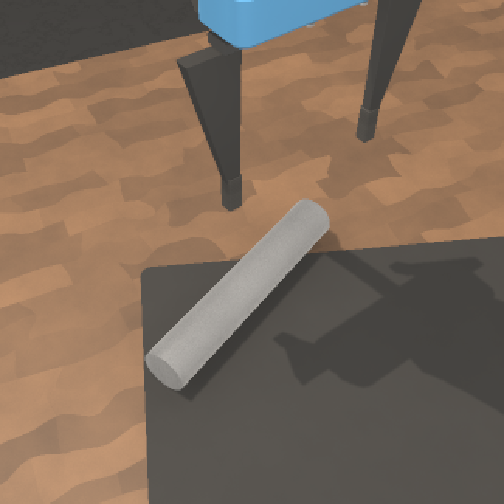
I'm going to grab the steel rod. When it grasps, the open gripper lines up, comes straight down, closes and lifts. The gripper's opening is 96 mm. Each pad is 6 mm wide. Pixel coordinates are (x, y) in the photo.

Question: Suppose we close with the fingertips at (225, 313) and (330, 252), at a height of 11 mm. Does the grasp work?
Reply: No.
